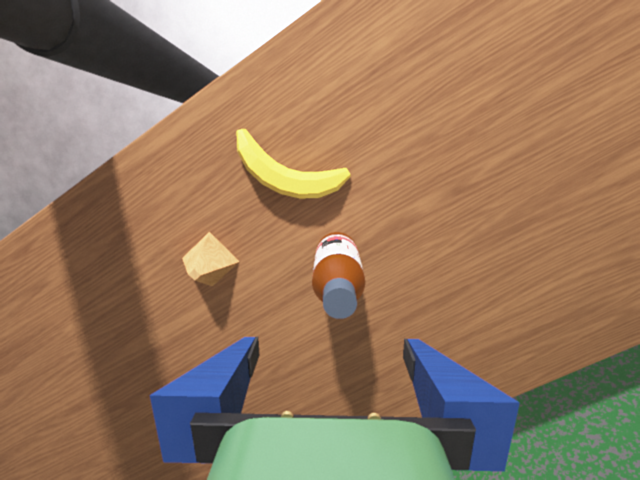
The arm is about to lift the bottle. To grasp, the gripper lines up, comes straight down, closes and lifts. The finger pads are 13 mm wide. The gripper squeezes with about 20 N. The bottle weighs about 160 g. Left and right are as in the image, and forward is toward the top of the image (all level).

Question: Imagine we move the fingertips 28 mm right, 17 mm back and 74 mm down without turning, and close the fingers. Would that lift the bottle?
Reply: No.

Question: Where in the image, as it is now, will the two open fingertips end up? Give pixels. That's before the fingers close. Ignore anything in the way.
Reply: (312, 311) and (415, 312)

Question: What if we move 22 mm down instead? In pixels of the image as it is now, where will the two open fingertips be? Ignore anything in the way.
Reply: (266, 326) and (395, 327)

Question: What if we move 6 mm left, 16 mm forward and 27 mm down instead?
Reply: (258, 301) and (387, 302)

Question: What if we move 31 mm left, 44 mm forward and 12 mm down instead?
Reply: (209, 270) and (353, 271)

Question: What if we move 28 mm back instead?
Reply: (261, 383) and (399, 385)
